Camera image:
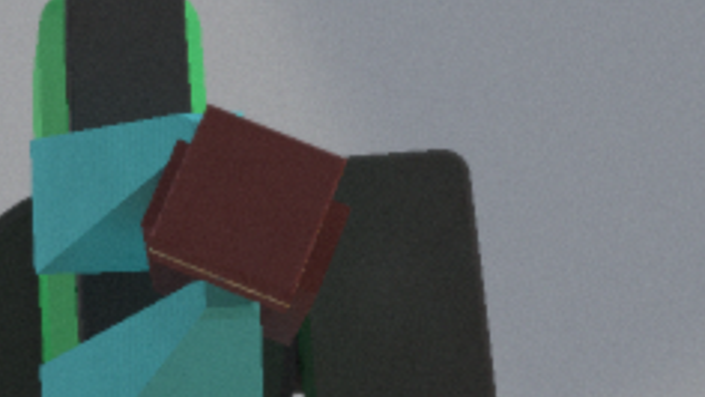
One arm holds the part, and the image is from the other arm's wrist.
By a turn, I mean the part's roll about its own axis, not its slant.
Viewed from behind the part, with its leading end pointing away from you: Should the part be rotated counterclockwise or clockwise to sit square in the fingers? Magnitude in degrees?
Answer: 27° clockwise
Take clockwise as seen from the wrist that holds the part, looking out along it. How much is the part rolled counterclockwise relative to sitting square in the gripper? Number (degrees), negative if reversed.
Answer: 27
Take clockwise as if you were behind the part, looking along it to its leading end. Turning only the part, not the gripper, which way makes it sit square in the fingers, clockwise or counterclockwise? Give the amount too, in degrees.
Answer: 27° clockwise
